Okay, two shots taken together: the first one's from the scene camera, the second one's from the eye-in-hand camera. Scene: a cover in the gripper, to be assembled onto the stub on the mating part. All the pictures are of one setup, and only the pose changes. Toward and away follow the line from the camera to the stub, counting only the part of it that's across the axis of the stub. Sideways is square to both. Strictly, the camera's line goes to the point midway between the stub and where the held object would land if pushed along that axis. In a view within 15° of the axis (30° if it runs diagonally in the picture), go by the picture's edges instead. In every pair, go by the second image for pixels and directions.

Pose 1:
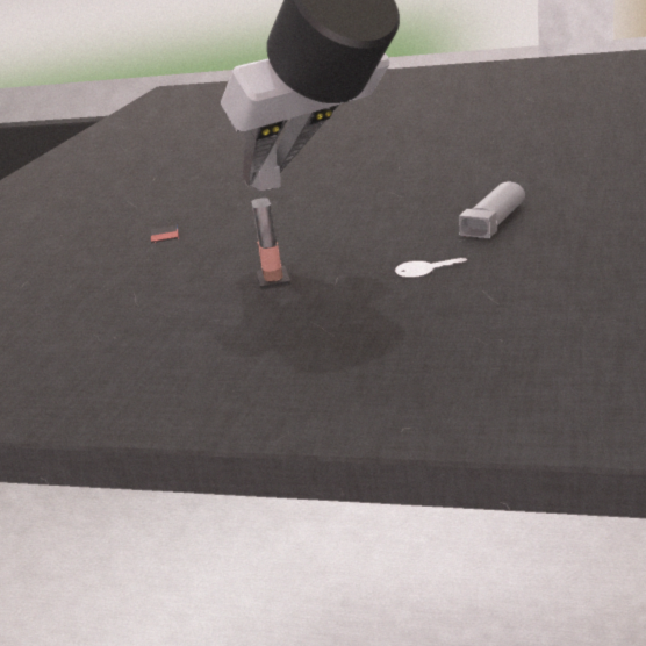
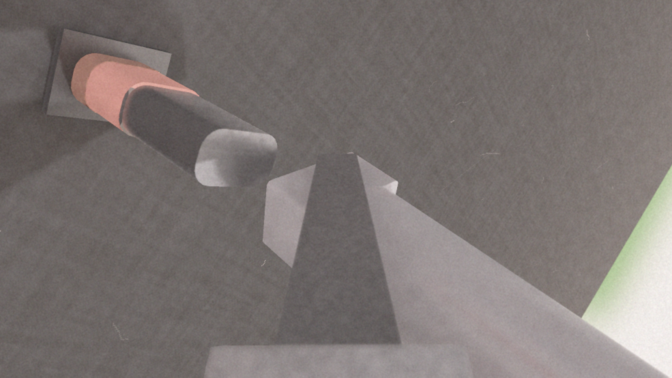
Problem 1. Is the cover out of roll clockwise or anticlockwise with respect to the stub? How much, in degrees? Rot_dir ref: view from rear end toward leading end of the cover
21 degrees anticlockwise
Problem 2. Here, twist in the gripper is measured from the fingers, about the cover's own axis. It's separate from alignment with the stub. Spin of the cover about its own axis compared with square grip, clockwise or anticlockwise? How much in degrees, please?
7 degrees clockwise
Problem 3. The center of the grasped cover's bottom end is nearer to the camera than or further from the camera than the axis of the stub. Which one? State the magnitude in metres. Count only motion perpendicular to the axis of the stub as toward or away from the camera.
0.0176 m further
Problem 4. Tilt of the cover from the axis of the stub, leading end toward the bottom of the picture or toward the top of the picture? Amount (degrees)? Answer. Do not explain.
5 degrees up
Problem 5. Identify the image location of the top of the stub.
[238, 159]
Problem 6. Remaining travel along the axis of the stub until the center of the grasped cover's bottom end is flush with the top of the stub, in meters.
0.0079 m

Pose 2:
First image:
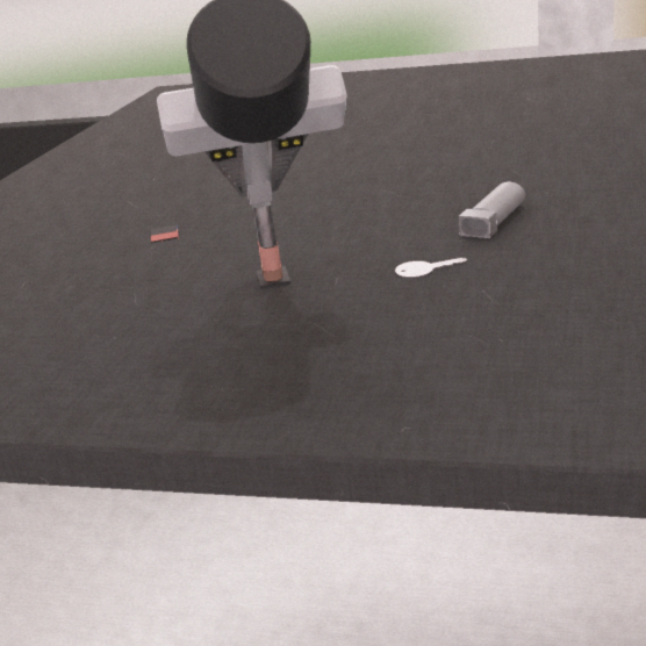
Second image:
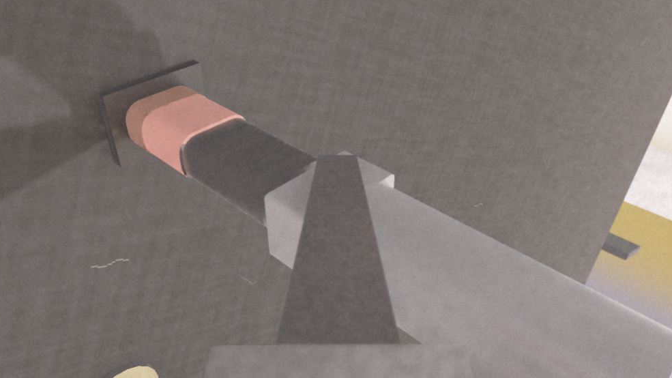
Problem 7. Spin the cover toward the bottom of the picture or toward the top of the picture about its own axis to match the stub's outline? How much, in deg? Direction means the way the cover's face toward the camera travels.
0 degrees
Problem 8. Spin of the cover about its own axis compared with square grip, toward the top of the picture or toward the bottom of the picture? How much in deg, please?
0 degrees
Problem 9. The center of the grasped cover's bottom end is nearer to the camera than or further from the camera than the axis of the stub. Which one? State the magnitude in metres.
0.0000 m
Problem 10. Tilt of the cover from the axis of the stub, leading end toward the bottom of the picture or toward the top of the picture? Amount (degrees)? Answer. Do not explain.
0 degrees
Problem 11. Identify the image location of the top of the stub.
[296, 194]
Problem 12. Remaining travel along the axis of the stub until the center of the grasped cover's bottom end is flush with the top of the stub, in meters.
0.0039 m
